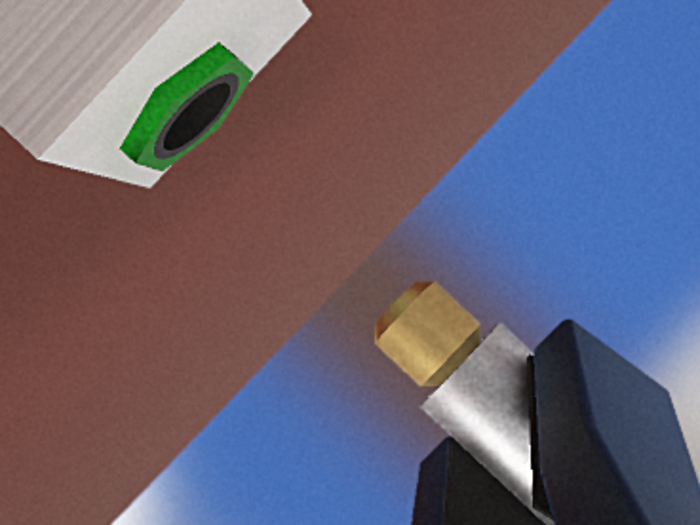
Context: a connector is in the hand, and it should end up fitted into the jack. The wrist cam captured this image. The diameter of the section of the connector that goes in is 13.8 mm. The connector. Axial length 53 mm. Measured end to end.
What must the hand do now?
It's lined up and straight, so slide it straight in.
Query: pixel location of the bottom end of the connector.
(396, 303)
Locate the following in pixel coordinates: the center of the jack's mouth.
(197, 116)
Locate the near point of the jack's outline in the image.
(186, 106)
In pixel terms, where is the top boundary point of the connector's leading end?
(417, 281)
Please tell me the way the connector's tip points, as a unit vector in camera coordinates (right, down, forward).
[-0.72, -0.69, -0.08]
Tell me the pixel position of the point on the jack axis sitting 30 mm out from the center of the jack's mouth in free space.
(339, 249)
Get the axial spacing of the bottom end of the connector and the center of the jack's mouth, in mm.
42.2 mm
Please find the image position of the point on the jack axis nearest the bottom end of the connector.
(396, 303)
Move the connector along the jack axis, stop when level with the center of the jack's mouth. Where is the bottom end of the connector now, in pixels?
(196, 117)
